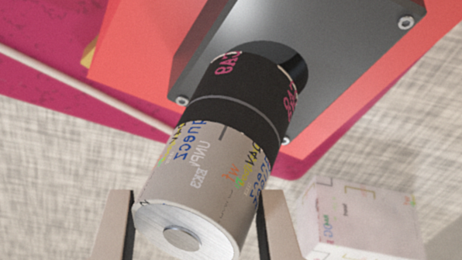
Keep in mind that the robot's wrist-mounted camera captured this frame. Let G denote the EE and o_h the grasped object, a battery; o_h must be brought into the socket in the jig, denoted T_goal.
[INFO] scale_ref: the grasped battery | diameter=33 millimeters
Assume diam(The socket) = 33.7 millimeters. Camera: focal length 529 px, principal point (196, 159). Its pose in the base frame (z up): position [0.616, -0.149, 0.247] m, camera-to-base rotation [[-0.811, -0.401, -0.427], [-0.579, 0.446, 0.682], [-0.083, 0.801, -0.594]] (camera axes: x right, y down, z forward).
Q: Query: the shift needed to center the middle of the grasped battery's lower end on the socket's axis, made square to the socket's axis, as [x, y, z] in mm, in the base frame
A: [-5.7, 1.2, 0.0]

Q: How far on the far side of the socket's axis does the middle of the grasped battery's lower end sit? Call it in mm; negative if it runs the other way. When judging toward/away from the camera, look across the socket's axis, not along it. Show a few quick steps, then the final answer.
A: Leading end at (250, 89), socket at (261, 76)
Gap along the axis ≈ 10.8 mm
Pushed straight in, it lands at (251, 67)
Its miss has a component of 9.4 px closer to the camera
Scale that way ≈ 2.04 px/mm
Offset = 9.4 / 2.04 = 4.6 mm
=> -4.6

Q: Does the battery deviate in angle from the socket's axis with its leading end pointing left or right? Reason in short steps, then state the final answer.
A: Leading end at (250, 89)
50 mm back along its center line: (197, 205)
If it were straight, that would be at (246, 215)
The difference has a component of 49.4 px left
At about 3.46 px/mm, that's 49.4 / 3.46 = 14.3 mm
Its back end leans asin(14.3 / 50) = 17° that way, so its leading end points right
=> Right

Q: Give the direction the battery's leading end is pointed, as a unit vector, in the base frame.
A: [-0.23, -0.17, -0.96]

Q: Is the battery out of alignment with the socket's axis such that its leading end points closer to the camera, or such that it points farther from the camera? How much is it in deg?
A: Farther, 1 degree
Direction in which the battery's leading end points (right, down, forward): [0.36, -0.75, 0.55]
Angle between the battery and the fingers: 24 degrees
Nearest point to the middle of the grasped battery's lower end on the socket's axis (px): (260, 98)
